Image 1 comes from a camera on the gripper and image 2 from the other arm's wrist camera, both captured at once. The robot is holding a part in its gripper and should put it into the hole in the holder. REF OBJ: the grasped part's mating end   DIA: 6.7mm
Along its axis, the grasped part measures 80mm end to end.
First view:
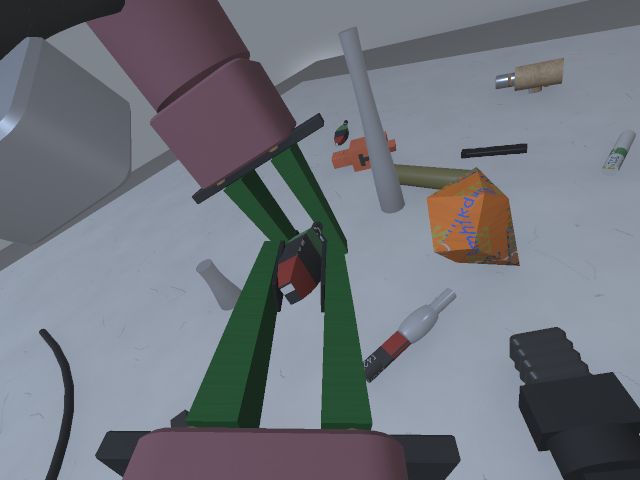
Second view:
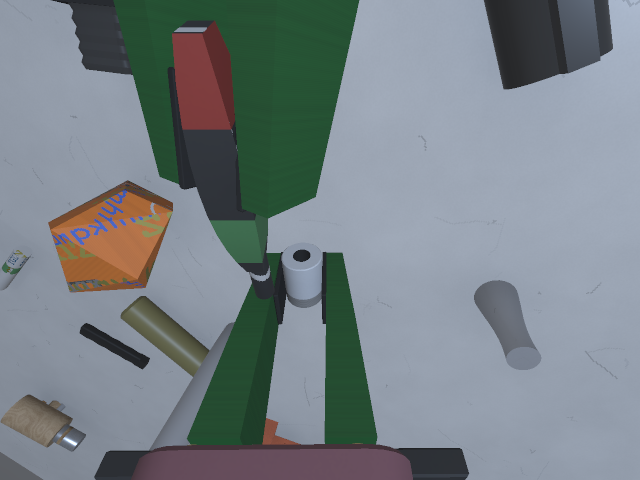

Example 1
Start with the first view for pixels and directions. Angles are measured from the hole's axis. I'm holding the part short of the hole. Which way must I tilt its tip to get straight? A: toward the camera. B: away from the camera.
A
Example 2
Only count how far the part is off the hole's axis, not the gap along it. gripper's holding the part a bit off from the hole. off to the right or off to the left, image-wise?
to the left
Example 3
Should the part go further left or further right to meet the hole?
right
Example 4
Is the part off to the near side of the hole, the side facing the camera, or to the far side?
near
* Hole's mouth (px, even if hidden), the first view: (319, 259)
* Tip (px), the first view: (317, 226)
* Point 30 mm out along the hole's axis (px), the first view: (315, 285)
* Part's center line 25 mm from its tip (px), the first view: (311, 240)
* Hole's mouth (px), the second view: (301, 255)
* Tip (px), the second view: (265, 291)
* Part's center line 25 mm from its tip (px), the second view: (252, 244)
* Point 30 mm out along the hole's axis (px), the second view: (296, 192)
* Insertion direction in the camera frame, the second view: [0.00, 0.76, 0.65]
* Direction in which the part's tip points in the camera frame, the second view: [0.00, 0.69, 0.72]
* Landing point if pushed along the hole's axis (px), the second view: (265, 295)
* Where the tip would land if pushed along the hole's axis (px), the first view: (317, 225)
